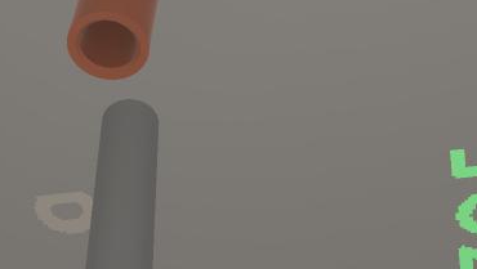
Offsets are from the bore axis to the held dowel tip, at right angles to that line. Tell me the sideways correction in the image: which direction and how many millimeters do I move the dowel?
Left, 5 mm
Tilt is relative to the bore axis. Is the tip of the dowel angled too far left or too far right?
Too far left
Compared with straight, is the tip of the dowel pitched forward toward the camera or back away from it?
The tip is pitched back away from the camera.
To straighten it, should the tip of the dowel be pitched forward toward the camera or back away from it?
The tip should be pitched forward toward the camera.
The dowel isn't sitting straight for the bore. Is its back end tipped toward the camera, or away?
Toward
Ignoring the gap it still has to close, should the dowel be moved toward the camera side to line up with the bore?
Yes
